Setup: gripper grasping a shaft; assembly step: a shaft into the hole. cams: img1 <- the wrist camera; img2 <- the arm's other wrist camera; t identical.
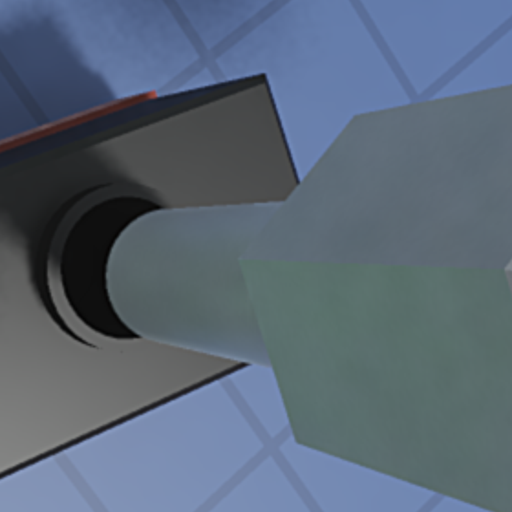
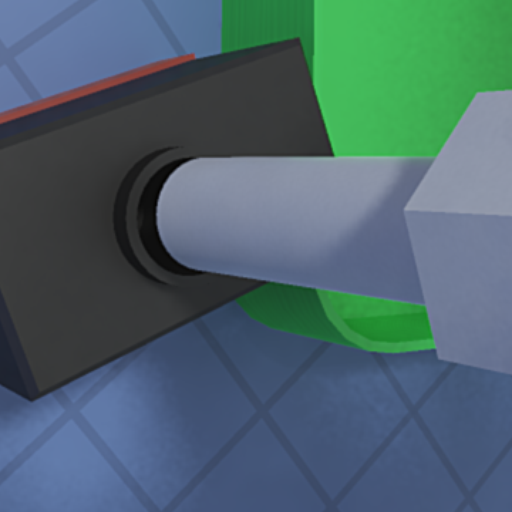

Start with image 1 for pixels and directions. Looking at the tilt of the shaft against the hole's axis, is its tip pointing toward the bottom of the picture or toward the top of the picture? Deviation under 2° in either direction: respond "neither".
neither

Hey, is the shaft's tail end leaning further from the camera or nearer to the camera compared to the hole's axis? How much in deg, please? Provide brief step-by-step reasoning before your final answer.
Tip at (170, 276)
50 mm back along its center line: (327, 288)
If it were straight, that would be at (357, 294)
The difference has a component of 29.9 px nearer to the camera
At about 7.9 px/mm, that's 29.9 / 7.9 = 3.8 mm
Its tail end leans asin(3.8 / 50) = 4° that way, so its tip points further from the camera
Final answer: Nearer, 4°

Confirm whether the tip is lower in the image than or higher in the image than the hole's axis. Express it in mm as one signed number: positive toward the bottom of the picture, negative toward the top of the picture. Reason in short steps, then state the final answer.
Tip at (170, 276), hole at (128, 267)
Gap along the axis ≈ 10.2 mm
Pushed straight in, it lands at (143, 273)
Its miss has a component of 4.1 px toward the bottom of the picture
Scale that way ≈ 6.55 px/mm
Offset = 4.1 / 6.55 = 0.6 mm
Final answer: 0.6

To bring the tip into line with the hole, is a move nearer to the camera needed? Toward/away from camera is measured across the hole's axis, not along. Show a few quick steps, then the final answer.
Image 1: tip at (170, 276), hole at (128, 267)
Image 2: tip at (206, 213), hole at (191, 216)
Let g be the gap along the axis, d the offset away from image 1's camera, and s the offset downward in image 1
s ≈ 0.6 mm
In image 1 it looks 6.3 mm out along the axis: 0.38 g + 0.92 d = 6.3
In image 2 it looks 2.4 mm out along the axis: 0.47 g - 0.88 d + 0.01 s = 2.4
Solving: g = 10.1 mm, d = 2.7 mm
Final answer: Yes
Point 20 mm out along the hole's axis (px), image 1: (182, 272)
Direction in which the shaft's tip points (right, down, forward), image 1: [-0.31, 0.00, 0.95]
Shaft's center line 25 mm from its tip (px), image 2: (294, 220)
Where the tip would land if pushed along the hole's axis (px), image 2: (179, 212)

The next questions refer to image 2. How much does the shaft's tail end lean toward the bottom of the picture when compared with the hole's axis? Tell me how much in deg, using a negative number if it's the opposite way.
0

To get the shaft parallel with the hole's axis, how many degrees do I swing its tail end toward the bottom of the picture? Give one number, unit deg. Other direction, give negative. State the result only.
0

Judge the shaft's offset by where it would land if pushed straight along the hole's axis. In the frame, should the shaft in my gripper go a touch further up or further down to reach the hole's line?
down

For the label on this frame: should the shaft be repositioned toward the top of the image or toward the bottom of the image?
Bottom
